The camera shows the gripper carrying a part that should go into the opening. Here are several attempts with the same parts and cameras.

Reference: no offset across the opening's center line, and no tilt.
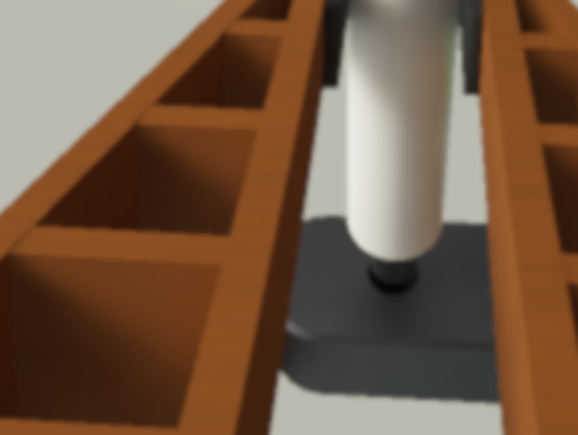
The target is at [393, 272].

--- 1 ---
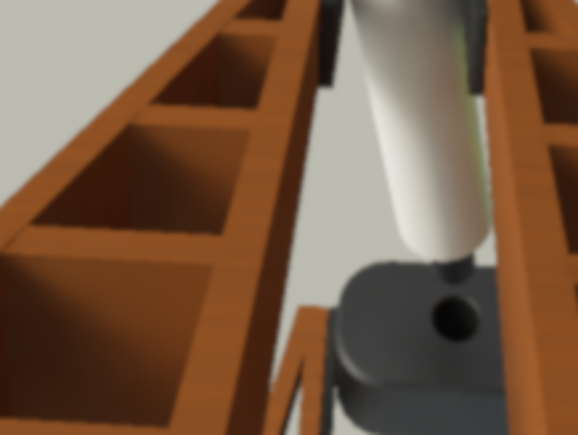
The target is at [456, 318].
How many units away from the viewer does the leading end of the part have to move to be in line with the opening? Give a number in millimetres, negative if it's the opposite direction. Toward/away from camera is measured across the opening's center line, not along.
-1.8

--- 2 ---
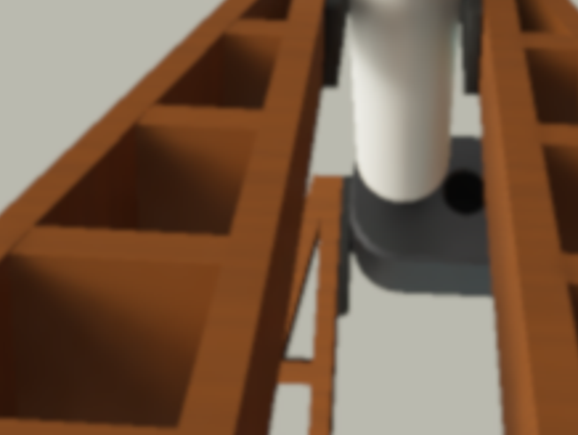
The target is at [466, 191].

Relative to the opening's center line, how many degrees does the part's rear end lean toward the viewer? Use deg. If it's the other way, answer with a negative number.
0.0

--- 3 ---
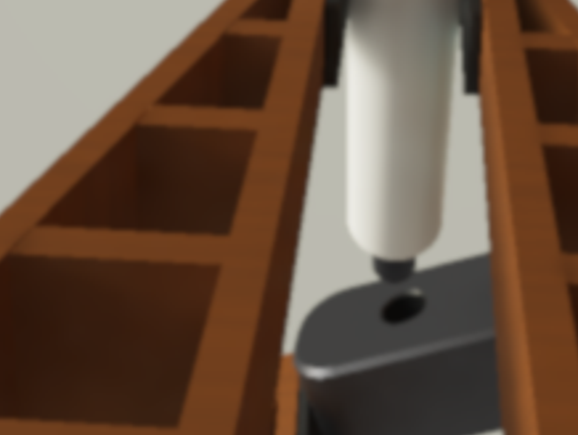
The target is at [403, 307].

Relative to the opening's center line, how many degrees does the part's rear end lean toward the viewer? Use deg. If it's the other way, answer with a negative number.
30.5

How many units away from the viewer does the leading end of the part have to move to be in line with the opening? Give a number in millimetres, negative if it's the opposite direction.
5.6

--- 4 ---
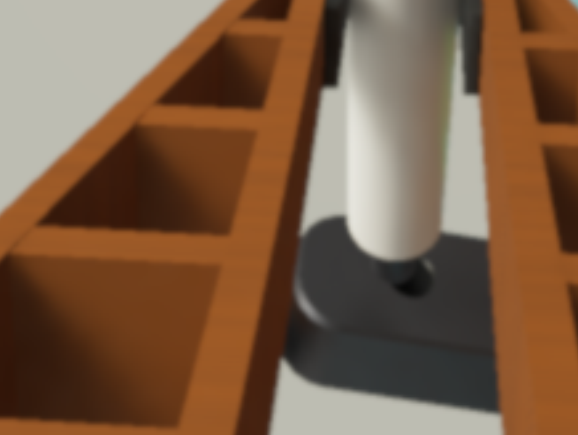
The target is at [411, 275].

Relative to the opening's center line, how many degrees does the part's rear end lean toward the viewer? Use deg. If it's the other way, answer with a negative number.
6.1

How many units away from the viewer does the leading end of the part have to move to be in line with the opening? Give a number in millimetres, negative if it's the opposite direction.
6.0
